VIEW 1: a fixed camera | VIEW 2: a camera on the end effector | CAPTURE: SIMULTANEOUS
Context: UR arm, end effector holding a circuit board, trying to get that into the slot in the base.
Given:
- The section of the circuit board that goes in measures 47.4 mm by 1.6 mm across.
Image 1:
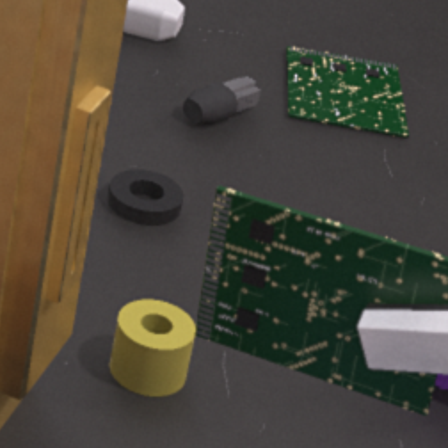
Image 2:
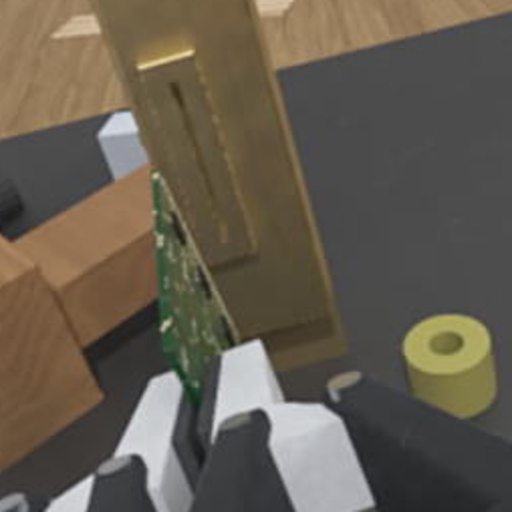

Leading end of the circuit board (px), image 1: (206, 262)
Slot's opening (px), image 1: (84, 199)
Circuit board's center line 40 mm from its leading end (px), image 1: (362, 314)
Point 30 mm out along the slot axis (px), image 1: (192, 238)
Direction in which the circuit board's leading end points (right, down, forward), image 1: [-0.90, -0.25, 0.36]
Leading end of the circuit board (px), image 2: (197, 258)
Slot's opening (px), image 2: (201, 166)
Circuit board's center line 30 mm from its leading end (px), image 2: (208, 341)
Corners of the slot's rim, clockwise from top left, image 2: (168, 83), (177, 80), (230, 241), (223, 243)
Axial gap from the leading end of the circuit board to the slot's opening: 35.7 mm
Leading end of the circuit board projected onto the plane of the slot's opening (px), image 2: (188, 179)
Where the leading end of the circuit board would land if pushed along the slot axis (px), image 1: (77, 214)
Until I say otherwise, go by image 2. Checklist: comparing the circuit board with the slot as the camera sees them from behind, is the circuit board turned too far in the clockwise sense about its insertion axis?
No
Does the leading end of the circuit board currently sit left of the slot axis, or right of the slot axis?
Left
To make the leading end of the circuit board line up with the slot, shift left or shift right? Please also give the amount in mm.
Right, 3.7 mm
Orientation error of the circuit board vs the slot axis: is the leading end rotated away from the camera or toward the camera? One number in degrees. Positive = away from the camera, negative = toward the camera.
2
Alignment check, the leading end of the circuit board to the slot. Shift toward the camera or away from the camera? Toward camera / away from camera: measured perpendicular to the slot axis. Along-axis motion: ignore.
Toward
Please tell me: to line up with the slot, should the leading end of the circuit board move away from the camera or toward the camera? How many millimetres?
Toward, 3.2 mm
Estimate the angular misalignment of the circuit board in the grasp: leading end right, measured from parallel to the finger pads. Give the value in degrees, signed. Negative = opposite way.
0
